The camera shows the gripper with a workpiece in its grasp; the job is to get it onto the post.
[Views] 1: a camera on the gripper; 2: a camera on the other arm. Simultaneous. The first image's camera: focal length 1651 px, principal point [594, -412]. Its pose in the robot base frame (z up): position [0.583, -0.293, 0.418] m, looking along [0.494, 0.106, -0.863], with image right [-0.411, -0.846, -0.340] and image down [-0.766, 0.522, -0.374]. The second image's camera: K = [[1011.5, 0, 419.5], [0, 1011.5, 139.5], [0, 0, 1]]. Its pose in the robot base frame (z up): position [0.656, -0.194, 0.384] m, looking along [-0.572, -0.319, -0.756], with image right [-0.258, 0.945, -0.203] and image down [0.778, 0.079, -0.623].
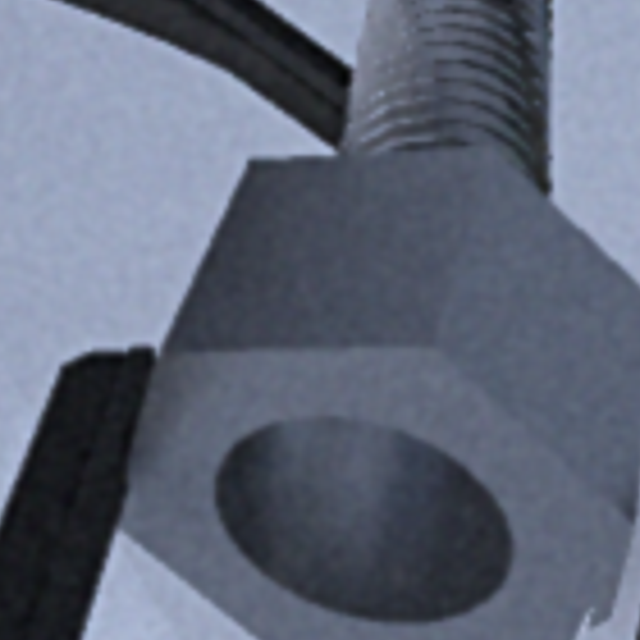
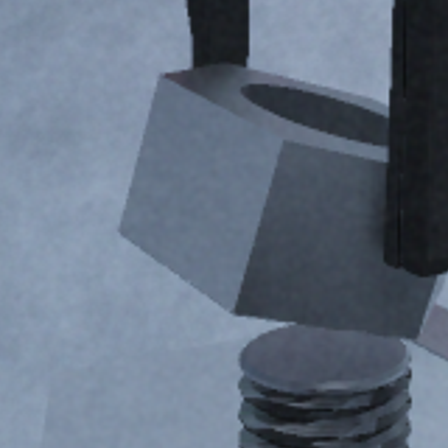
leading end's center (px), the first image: [426, 312]
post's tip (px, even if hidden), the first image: [432, 271]
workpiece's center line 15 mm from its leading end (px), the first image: [370, 496]
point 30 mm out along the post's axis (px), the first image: [399, 570]
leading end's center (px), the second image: [290, 263]
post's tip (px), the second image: [325, 349]
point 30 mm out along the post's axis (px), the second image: [328, 84]
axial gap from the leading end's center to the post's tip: 10.7 mm
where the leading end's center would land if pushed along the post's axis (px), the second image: [290, 357]
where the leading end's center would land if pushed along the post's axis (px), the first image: [436, 224]
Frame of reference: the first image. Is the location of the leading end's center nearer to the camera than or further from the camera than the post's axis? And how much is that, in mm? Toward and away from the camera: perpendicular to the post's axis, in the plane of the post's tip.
nearer, 4.4 mm
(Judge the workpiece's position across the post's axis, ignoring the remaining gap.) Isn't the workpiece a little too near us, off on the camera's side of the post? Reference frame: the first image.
Yes
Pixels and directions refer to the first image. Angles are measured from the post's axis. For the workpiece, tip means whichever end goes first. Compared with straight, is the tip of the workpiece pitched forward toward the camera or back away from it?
The tip is pitched forward toward the camera.
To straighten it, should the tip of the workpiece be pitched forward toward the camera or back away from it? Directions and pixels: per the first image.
The tip should be pitched back away from the camera.
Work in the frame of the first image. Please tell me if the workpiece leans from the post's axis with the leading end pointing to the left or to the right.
right
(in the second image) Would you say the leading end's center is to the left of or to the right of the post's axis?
left
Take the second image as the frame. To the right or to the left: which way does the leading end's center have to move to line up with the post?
right
